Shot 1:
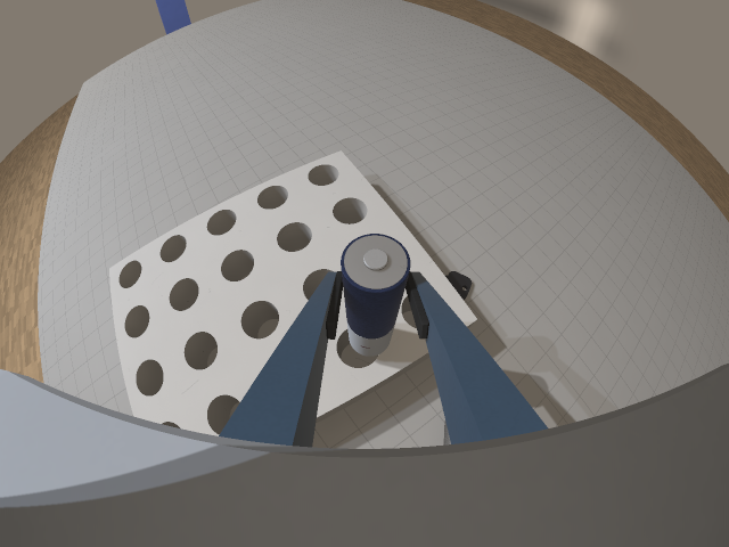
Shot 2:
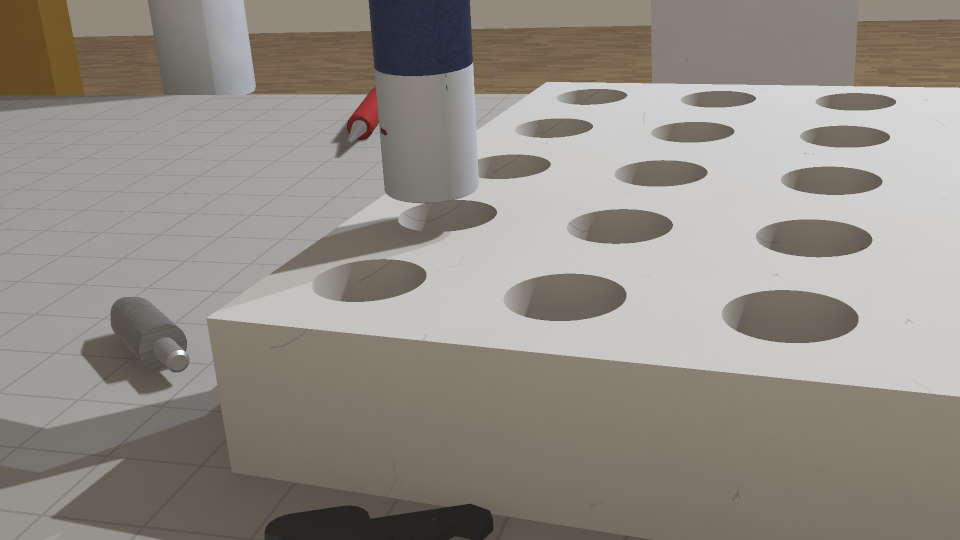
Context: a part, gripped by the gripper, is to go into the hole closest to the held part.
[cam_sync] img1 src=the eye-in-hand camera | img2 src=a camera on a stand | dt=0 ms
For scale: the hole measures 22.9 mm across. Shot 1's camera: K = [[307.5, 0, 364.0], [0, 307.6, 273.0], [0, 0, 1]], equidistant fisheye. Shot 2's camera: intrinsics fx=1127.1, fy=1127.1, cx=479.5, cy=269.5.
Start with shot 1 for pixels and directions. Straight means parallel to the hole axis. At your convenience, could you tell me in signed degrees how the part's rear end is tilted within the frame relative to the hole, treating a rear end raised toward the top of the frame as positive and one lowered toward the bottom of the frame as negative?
+2°

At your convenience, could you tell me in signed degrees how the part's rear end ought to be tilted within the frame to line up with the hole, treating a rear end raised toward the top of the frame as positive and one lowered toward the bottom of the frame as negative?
-2°

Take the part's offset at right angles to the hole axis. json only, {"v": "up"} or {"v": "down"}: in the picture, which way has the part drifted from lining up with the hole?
{"v": "up"}

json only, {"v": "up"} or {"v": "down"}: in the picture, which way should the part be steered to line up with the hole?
{"v": "down"}

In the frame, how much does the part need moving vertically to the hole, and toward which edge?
3.2 mm, toward the bottom edge

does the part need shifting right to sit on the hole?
no

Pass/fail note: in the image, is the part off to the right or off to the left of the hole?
Off to the right
